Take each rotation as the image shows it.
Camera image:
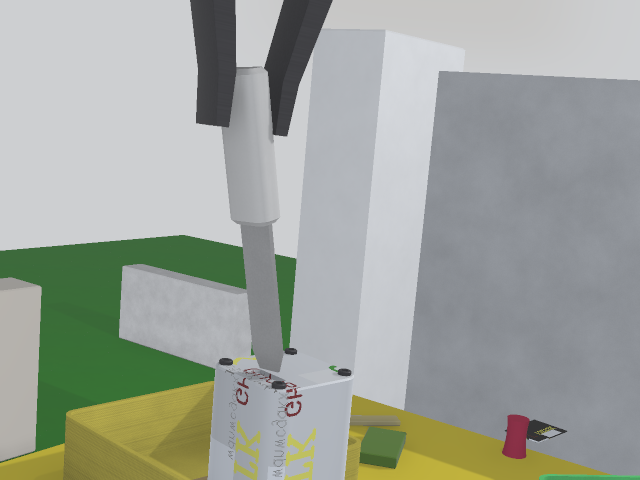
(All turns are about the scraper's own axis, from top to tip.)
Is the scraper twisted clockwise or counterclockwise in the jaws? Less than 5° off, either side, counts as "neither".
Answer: Counterclockwise
